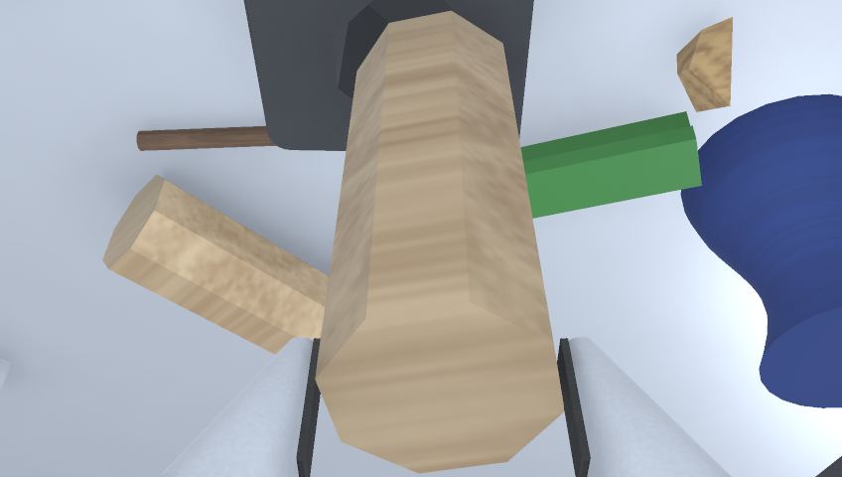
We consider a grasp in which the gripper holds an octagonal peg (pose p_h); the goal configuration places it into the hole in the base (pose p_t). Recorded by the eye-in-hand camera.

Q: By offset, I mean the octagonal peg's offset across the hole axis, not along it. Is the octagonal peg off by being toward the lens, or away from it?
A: Away from the lens, 2.8 mm.
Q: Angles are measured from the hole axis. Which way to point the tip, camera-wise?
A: Toward the camera.
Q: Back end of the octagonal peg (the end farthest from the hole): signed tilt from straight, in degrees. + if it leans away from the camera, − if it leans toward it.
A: -10°
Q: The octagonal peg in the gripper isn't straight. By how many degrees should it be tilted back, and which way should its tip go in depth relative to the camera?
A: 10°, tip toward the camera
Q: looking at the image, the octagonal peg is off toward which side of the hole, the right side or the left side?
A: the right side
